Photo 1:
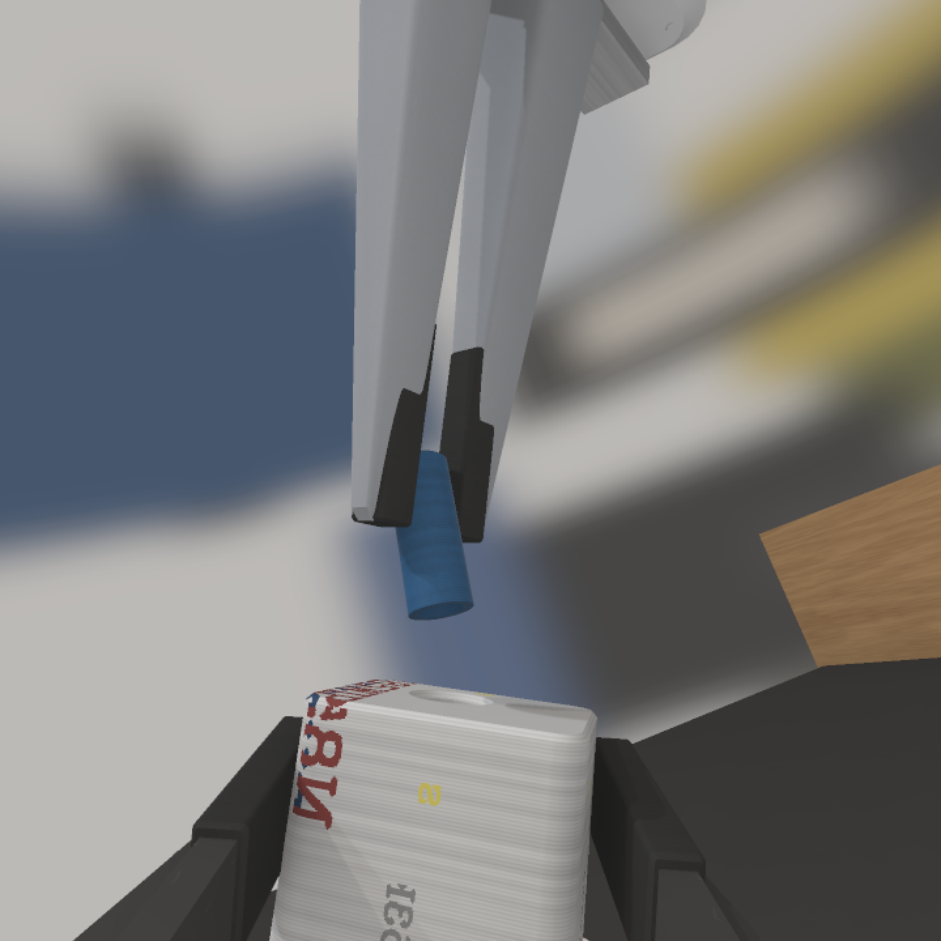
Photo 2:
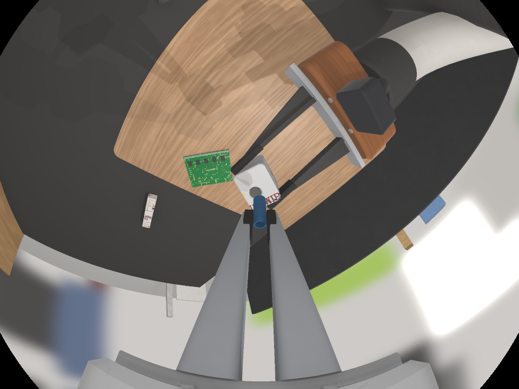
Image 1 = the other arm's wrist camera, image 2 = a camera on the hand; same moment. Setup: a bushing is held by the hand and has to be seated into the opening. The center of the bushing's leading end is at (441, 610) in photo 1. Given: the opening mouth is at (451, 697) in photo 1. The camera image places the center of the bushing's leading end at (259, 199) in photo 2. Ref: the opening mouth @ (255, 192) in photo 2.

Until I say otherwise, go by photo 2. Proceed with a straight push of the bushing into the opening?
No. Tilt the bushing's back end 21.1° to the near side, pivoting on its tip. Move the bushing 4 mm left. Then guide it straight in.
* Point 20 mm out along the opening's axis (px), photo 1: (465, 563)
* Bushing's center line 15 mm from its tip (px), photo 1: (425, 518)
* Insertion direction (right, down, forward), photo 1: [-0.11, 0.97, -0.20]
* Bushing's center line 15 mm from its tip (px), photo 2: (259, 214)
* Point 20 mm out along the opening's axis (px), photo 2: (254, 203)
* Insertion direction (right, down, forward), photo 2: [0.01, -0.41, 0.91]
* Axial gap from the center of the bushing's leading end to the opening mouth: 12 mm
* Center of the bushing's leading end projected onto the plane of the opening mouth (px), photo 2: (259, 193)
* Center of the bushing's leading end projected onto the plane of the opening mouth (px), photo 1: (431, 697)
